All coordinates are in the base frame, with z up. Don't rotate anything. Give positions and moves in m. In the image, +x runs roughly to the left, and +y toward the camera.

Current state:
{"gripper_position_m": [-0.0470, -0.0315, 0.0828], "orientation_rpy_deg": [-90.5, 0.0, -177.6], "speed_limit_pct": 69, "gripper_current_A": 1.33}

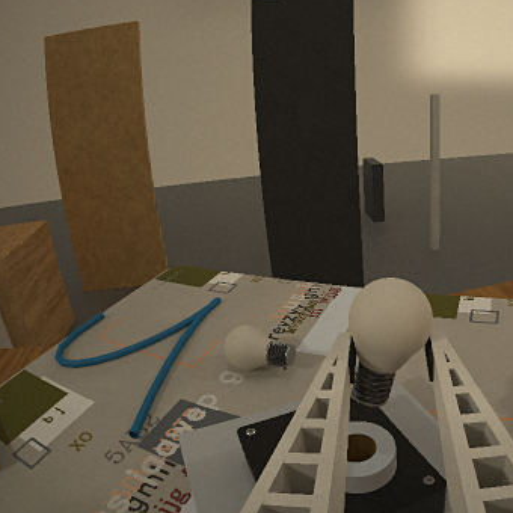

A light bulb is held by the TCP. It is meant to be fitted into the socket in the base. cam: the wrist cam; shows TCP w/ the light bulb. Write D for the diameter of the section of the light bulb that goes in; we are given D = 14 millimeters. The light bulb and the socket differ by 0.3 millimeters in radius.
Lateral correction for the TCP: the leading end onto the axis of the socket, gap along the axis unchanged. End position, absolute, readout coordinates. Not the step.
[-0.0421, -0.0213, 0.0828]
